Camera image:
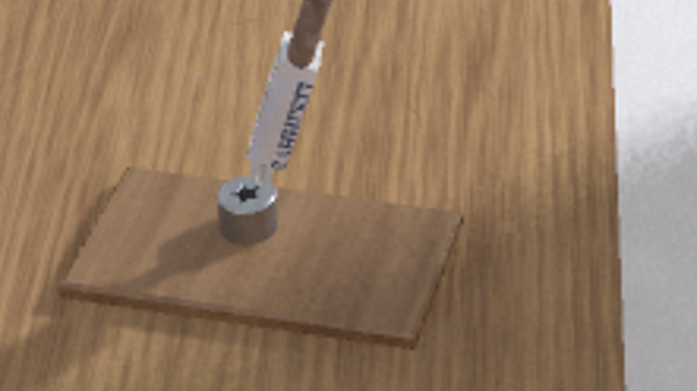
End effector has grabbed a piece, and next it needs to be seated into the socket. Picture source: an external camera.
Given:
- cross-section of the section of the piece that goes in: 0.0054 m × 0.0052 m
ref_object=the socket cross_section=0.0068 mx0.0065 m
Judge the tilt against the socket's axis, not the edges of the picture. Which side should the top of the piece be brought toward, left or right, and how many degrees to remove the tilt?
Left, 17°
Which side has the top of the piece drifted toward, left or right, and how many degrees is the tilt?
Right, 17°
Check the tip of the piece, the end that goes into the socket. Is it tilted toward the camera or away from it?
Away from it
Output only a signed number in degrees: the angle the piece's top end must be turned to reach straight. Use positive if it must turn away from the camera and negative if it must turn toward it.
5
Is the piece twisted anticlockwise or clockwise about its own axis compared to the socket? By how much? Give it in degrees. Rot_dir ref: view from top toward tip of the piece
Can't tell exactly from this view: probably between 12° clockwise and 39° anticlockwise. A closer look or another angle would help.
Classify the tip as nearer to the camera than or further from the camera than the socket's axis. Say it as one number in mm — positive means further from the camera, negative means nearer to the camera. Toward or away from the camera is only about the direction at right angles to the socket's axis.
-1
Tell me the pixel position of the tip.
(259, 177)
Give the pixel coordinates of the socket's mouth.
(246, 193)
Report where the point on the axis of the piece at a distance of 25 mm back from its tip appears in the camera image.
(285, 98)
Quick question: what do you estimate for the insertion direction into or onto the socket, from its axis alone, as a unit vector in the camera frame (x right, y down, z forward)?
[-0.01, 0.88, 0.48]
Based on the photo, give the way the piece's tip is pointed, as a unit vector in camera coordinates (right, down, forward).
[-0.30, 0.82, 0.49]
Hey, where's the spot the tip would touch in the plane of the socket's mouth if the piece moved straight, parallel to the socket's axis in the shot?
(260, 194)
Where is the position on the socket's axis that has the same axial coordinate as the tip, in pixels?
(245, 176)
